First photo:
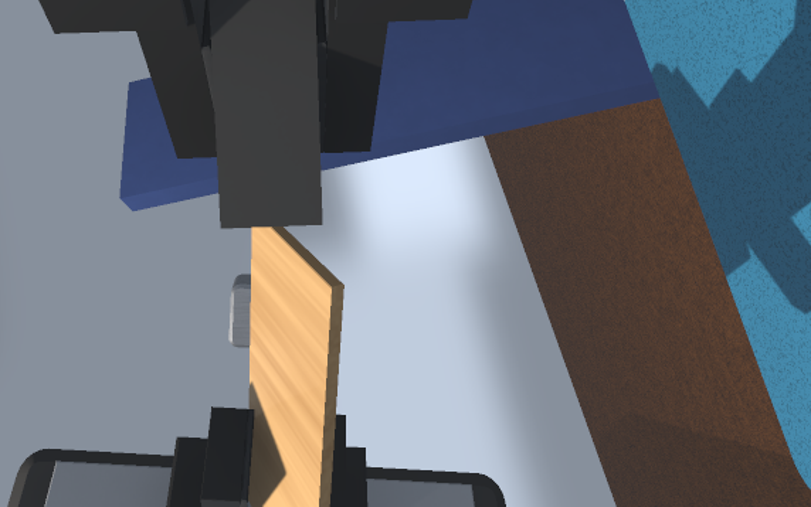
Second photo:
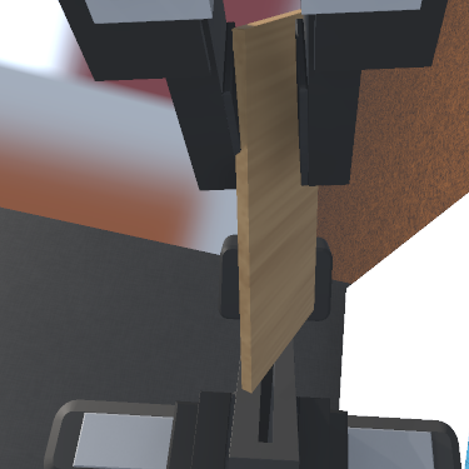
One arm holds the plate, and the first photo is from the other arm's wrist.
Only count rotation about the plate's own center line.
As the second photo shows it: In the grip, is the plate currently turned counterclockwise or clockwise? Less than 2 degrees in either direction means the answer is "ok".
Clockwise

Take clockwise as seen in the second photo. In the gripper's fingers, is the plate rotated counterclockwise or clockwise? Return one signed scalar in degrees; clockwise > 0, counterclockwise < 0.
29

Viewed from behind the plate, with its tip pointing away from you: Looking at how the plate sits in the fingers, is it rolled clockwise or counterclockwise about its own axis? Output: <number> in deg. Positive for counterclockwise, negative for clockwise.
-29
